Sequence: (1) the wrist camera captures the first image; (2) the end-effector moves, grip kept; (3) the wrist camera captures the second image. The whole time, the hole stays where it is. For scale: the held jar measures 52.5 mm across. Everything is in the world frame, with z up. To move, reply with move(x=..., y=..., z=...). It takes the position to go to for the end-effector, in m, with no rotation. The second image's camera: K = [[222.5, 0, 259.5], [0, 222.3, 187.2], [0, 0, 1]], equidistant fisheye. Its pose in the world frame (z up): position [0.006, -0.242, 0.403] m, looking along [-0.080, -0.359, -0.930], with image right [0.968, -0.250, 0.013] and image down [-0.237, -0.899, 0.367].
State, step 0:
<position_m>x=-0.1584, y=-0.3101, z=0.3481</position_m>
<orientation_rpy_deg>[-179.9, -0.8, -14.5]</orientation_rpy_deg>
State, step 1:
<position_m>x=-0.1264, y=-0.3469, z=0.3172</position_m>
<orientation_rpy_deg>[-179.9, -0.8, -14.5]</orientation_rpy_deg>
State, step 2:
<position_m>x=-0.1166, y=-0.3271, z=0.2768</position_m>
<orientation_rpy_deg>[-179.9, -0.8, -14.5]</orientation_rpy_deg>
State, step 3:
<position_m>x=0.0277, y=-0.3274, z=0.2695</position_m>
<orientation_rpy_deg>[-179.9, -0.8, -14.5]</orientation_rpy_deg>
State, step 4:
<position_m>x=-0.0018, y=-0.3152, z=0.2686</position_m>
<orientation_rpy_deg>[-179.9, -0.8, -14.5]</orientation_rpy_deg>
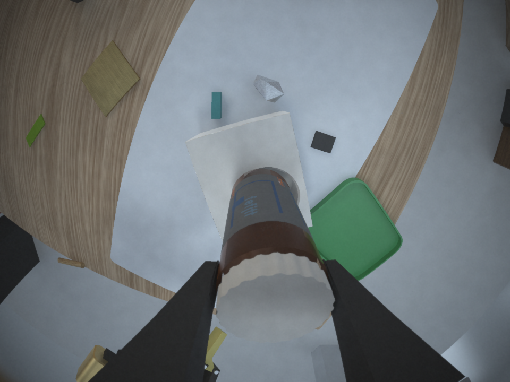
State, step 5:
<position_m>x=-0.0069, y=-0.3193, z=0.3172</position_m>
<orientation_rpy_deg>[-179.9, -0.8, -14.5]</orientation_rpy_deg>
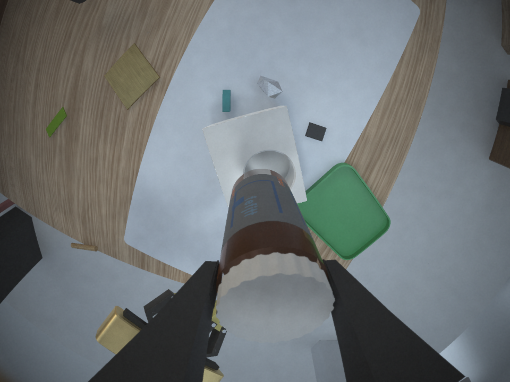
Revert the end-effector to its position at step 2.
move(x=-0.1166, y=-0.3271, z=0.2768)
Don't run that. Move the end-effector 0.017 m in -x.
move(x=-0.0239, y=-0.3193, z=0.3172)
